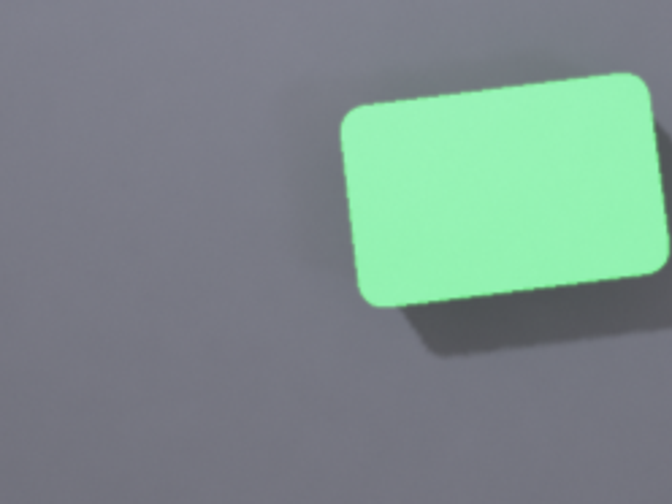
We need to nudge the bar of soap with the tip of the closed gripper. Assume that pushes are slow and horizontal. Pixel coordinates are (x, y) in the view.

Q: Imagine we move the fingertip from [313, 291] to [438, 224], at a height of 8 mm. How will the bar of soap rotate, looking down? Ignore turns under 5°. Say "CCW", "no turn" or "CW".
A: no turn

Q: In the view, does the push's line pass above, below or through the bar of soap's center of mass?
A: Through it
